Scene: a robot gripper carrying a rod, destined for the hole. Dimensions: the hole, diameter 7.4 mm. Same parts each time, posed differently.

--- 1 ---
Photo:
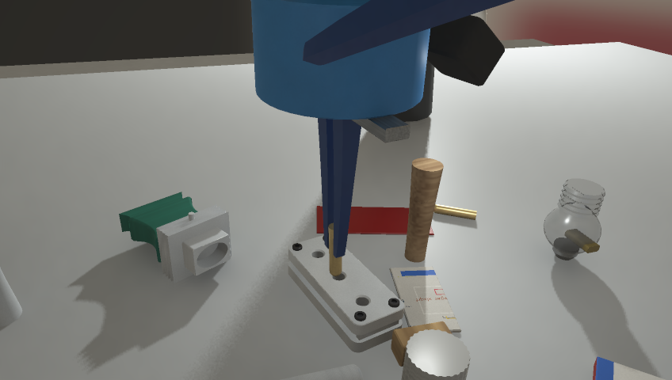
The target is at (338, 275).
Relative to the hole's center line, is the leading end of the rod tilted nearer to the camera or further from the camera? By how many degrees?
2° further
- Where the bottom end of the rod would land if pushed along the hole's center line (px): (335, 275)

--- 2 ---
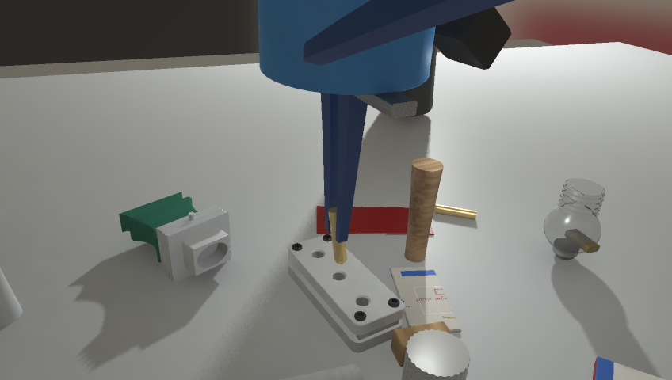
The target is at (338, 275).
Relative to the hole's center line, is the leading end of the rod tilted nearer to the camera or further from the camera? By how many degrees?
4° nearer
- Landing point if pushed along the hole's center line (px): (340, 277)

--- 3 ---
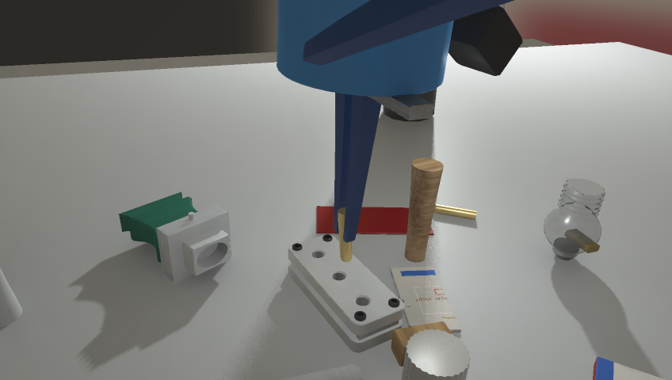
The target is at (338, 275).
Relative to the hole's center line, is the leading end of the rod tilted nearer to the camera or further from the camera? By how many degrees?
2° further
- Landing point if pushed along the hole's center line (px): (345, 272)

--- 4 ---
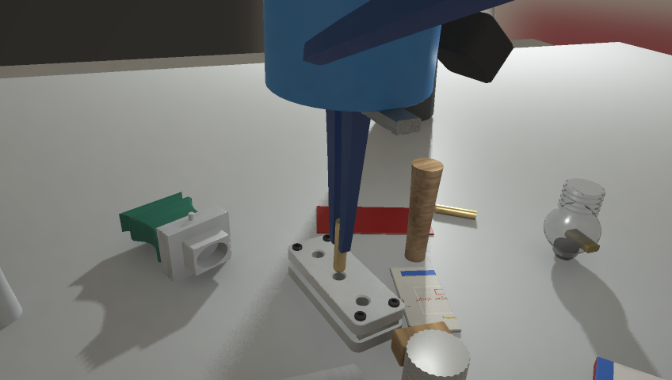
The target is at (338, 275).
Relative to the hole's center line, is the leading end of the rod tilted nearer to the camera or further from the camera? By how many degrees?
0°
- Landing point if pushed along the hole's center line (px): (338, 275)

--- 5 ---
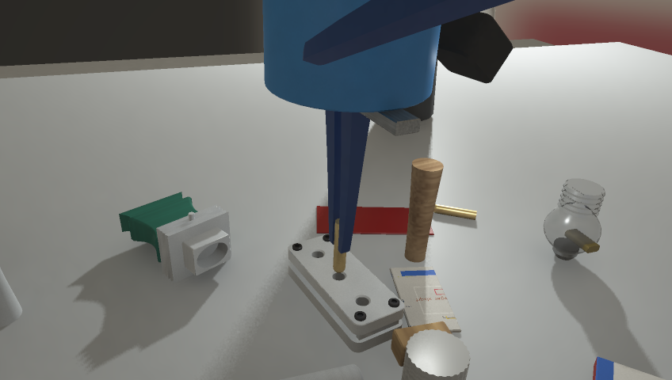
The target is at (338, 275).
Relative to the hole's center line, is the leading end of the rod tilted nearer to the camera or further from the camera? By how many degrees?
0°
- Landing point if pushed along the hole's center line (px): (338, 275)

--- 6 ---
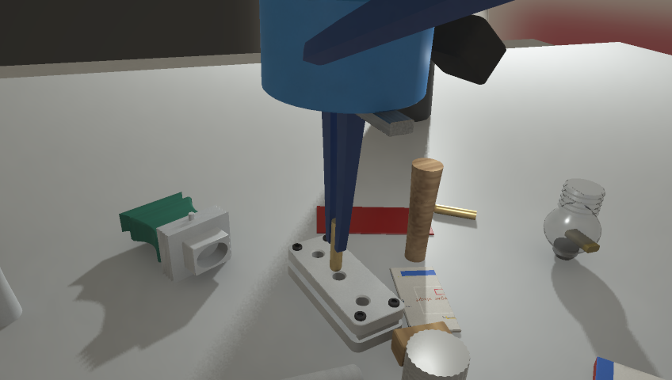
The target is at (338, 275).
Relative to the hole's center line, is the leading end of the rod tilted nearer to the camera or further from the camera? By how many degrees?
0°
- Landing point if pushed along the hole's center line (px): (335, 271)

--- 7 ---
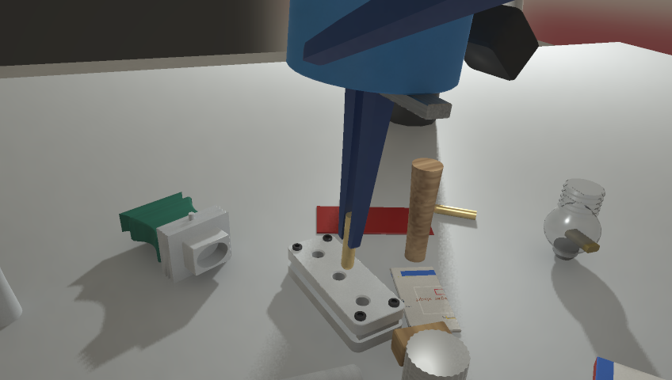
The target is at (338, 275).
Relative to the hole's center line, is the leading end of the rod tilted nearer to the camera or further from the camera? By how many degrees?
2° nearer
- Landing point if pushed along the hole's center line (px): (345, 285)

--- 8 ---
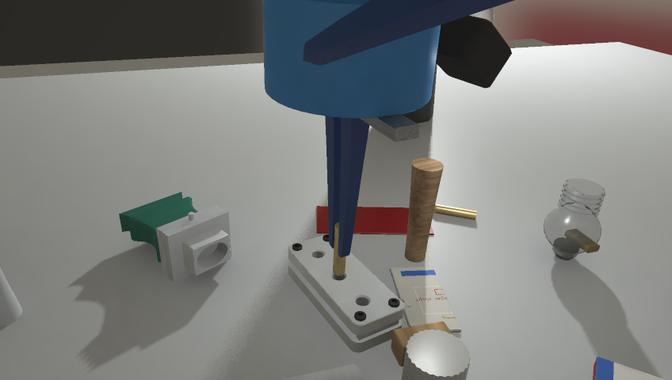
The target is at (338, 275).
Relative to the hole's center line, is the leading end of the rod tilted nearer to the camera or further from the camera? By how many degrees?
0°
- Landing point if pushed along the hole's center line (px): (338, 275)
